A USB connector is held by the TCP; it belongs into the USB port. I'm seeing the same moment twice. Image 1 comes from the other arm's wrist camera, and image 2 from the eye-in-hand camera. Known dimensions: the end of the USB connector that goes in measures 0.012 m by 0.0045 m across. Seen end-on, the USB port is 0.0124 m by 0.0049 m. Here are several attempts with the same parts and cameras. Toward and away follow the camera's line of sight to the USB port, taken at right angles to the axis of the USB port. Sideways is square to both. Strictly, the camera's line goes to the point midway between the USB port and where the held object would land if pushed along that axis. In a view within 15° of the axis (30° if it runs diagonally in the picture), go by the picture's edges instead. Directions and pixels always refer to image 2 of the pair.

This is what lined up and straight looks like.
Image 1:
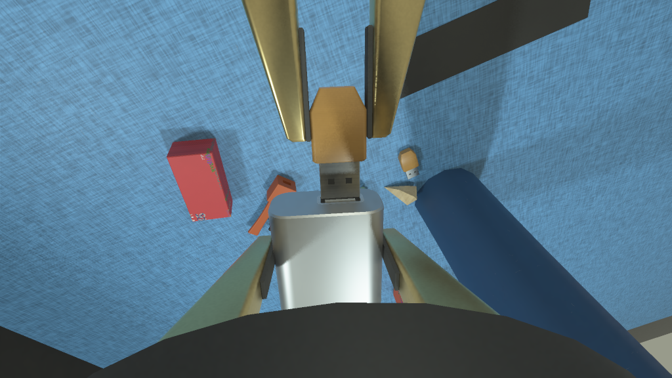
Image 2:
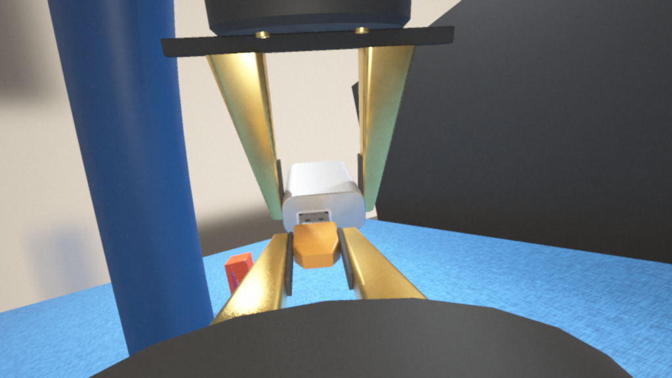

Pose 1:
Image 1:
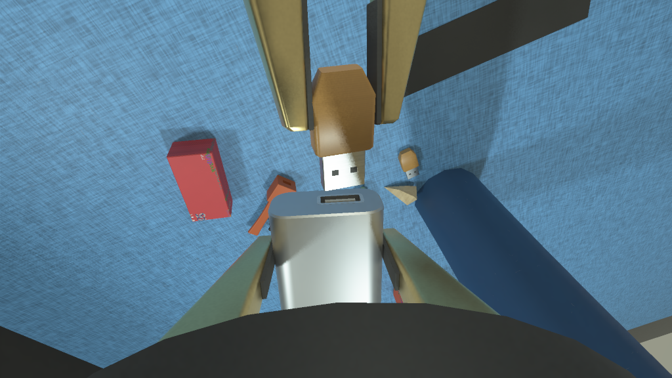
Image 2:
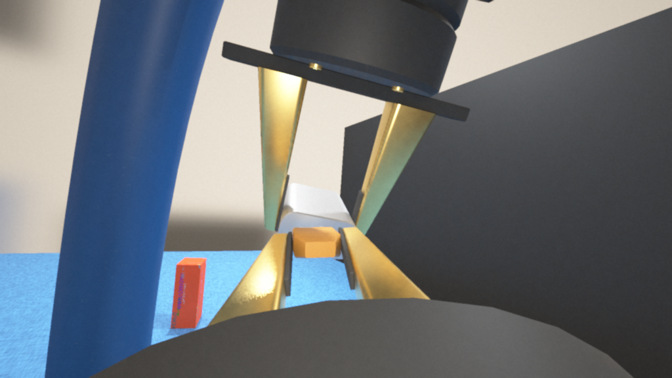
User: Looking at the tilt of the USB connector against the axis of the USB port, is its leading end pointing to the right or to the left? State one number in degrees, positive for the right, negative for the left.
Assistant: -4.6
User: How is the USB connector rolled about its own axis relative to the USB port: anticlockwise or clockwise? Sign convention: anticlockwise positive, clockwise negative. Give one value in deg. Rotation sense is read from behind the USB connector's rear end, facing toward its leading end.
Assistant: +11.0
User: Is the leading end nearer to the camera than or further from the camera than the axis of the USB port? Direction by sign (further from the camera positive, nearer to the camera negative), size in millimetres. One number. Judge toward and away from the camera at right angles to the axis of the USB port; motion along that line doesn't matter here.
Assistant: -4.9
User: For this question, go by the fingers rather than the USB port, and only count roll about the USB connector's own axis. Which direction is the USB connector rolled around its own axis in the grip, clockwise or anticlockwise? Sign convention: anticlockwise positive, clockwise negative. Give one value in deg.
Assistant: -5.3
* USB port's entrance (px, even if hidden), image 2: (307, 236)

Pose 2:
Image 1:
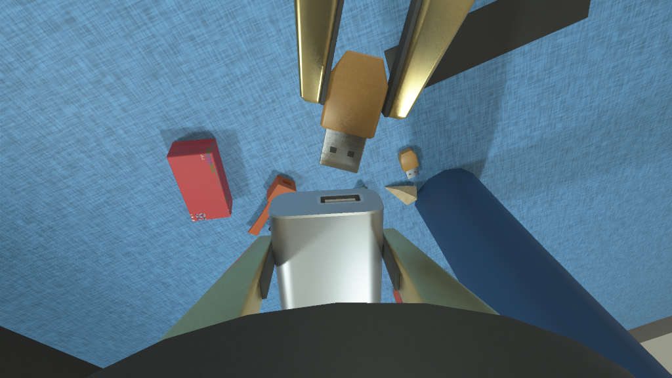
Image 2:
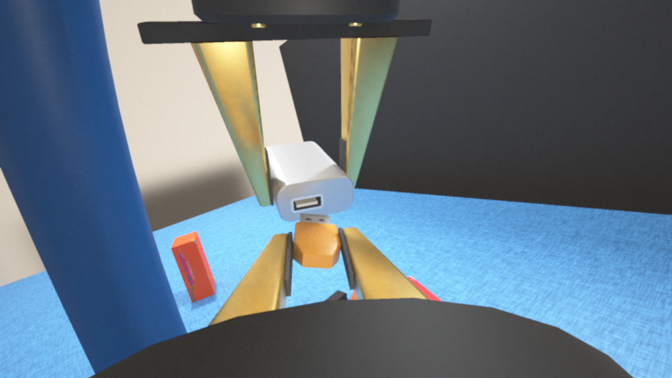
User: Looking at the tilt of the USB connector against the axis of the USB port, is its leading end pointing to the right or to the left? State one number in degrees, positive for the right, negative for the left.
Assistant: +9.5
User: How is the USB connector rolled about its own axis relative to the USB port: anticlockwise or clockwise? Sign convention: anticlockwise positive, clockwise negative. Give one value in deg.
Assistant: -10.2
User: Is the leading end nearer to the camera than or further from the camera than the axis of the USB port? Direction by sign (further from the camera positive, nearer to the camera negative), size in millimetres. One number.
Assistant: +2.0
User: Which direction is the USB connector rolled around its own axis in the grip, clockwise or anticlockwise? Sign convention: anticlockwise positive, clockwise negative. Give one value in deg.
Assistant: -10.2
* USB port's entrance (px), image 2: (307, 203)

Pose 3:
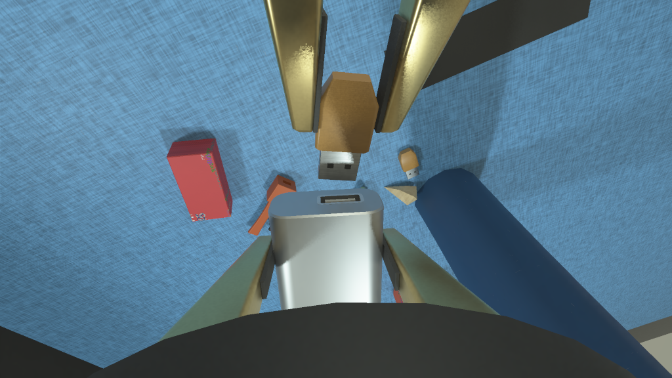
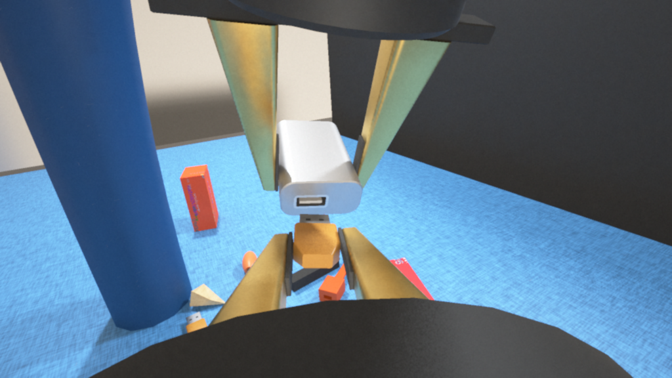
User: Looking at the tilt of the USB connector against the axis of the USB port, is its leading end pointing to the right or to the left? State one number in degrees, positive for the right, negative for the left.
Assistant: +2.7
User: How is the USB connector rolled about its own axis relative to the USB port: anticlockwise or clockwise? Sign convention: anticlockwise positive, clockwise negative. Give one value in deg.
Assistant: +0.1
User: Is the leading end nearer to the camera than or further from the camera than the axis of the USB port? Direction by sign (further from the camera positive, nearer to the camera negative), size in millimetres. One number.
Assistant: +4.3
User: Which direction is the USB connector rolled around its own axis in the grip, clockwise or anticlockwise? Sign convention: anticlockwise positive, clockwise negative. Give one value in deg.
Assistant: -7.2
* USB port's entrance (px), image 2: (311, 201)
